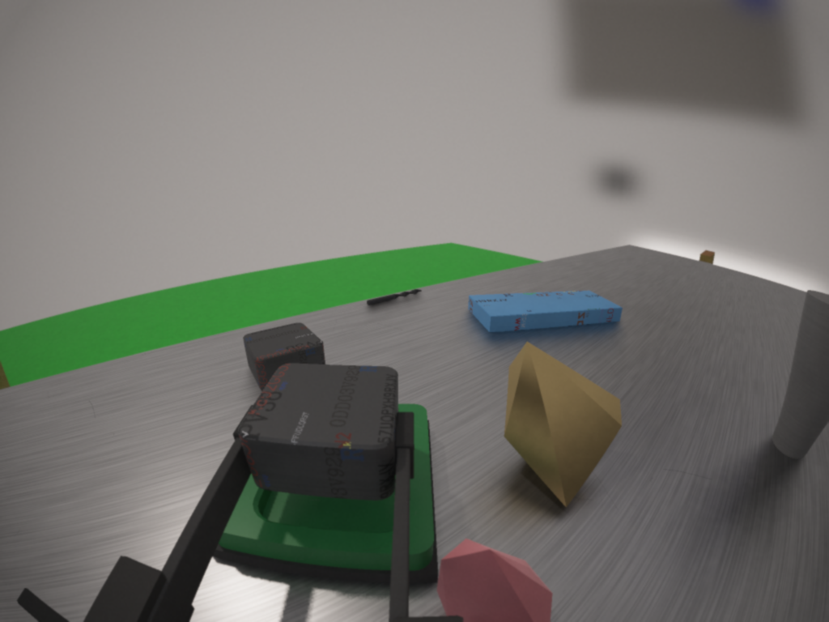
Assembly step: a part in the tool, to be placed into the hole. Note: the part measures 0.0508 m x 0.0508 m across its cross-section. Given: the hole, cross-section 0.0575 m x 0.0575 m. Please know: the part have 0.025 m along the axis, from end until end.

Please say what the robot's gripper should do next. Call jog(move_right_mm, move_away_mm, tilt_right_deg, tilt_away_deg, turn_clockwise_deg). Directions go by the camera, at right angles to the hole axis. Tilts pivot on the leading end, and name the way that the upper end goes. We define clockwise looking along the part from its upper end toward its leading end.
jog(0.4, 1.3, 0, 0, 0)
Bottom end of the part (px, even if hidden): (332, 450)
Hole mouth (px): (336, 471)
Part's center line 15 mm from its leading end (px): (327, 420)
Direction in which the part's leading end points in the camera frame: [-0.01, 0.94, 0.33]
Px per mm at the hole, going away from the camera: 1.7
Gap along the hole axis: 13.6 mm
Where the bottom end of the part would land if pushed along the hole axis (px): (336, 474)
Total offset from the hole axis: 1.4 mm
